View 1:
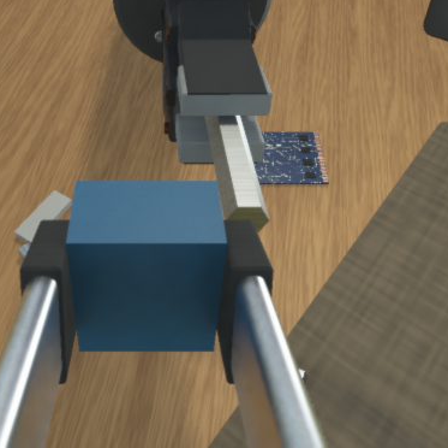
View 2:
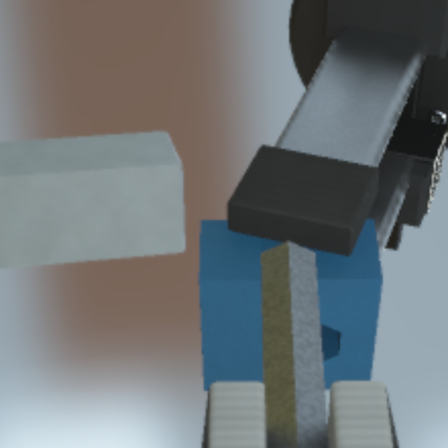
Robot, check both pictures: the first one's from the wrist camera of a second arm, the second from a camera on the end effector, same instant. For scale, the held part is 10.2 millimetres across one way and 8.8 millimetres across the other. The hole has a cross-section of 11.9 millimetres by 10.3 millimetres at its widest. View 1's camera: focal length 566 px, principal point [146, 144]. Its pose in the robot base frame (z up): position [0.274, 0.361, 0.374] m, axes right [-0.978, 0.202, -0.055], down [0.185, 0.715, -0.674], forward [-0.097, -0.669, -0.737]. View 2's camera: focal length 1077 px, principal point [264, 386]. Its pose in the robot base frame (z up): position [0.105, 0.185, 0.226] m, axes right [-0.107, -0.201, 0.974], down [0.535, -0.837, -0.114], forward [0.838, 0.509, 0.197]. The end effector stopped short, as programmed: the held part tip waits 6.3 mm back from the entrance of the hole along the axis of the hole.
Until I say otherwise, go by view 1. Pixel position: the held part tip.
[247, 220]

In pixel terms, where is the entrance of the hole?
[138, 223]

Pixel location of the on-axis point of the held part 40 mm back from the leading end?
[223, 122]

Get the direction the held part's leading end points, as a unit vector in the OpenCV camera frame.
[0.02, 0.59, -0.81]

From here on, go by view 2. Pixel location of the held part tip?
[287, 264]

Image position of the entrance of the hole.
[312, 344]

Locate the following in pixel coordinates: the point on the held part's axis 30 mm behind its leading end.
[293, 401]

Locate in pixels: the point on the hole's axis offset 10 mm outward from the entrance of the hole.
[315, 383]

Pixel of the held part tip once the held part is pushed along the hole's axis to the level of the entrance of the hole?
[286, 240]

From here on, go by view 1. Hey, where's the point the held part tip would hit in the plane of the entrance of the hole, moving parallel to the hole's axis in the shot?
[251, 241]

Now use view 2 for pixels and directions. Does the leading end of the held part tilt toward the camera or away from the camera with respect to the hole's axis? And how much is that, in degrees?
Toward, 1°

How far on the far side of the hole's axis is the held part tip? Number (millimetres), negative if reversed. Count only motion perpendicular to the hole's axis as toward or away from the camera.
-24.9

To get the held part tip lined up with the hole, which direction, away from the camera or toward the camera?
Away
